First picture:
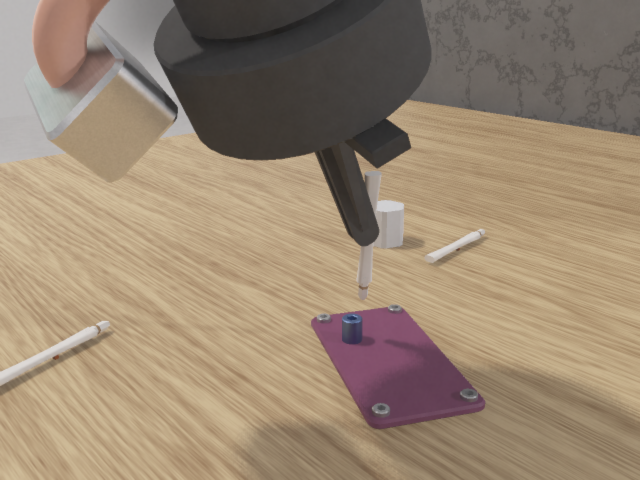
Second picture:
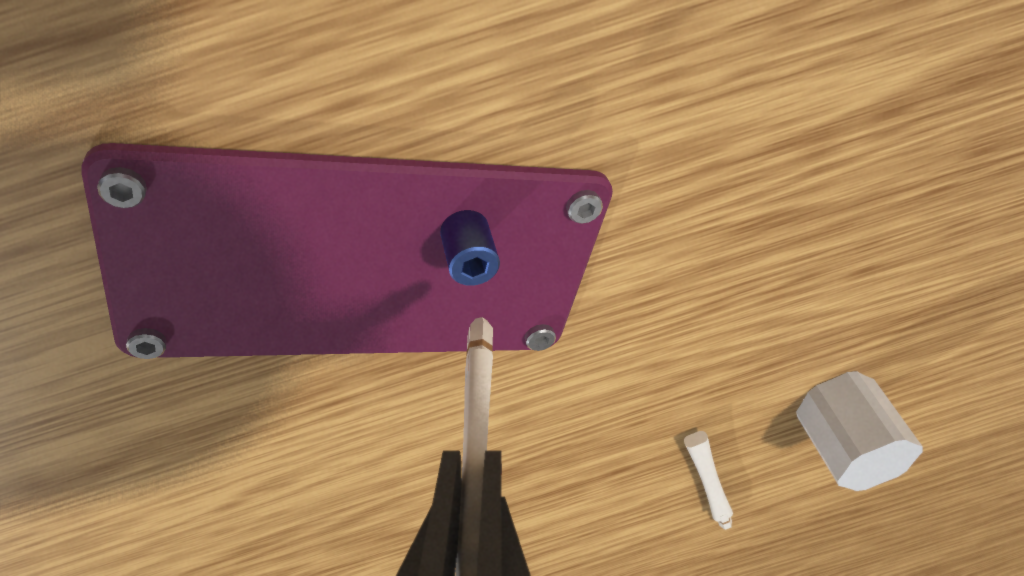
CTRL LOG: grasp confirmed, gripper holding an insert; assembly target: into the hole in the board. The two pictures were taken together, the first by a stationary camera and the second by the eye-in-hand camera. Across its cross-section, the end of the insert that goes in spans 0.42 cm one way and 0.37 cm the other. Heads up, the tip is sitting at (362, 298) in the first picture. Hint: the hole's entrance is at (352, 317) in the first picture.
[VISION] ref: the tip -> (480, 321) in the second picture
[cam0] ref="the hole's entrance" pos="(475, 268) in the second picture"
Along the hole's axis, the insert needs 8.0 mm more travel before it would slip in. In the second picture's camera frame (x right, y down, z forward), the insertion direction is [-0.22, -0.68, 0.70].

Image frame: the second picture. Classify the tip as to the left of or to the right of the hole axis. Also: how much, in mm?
left, 1.4 mm
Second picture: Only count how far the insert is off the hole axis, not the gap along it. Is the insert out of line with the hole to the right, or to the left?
left
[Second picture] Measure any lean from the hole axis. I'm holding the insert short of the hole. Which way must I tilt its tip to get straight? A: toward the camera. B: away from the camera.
A
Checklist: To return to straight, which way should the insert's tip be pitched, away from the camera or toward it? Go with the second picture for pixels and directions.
The tip should be pitched 5.8° toward the camera.
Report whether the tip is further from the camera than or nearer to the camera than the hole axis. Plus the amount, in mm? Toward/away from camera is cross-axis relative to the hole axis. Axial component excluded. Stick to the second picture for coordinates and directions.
further, 4.4 mm
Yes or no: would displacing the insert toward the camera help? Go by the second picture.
Yes
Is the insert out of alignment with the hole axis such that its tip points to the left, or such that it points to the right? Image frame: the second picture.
right
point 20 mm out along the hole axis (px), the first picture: (352, 273)
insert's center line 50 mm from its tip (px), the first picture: (371, 193)
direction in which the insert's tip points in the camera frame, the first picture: [-0.03, 0.84, 0.55]
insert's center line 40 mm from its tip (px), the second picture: (470, 545)
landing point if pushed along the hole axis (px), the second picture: (471, 288)
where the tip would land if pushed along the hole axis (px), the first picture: (362, 315)
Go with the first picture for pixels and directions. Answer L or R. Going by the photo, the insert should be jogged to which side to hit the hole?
L
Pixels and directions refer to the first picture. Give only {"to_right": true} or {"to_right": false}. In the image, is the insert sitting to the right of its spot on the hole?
{"to_right": true}
